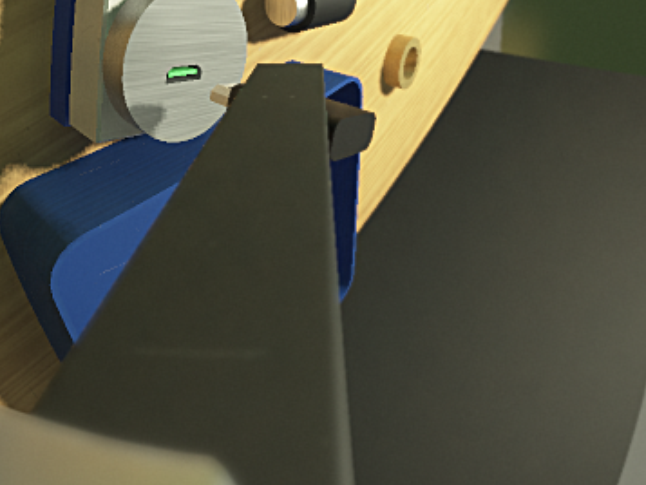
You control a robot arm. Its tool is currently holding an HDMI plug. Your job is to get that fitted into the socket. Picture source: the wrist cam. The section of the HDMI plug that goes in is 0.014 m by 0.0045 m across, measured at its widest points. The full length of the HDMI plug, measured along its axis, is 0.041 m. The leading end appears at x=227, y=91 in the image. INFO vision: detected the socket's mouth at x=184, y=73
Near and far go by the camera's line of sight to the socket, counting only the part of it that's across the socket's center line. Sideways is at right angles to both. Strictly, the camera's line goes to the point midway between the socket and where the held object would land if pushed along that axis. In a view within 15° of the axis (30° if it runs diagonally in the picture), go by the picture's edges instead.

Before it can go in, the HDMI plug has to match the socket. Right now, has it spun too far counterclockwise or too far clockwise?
clockwise
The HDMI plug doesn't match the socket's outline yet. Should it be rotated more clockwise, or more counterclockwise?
It should be rotated more counterclockwise.
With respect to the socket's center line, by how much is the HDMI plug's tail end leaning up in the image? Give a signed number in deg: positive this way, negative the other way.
0
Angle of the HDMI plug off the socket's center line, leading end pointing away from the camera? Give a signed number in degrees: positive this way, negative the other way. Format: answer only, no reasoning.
0
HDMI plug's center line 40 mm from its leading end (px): x=352, y=134
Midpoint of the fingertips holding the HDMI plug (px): x=292, y=108
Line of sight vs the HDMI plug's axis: 50°
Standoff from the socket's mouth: 18 mm
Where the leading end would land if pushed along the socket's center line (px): x=184, y=74
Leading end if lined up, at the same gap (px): x=227, y=90
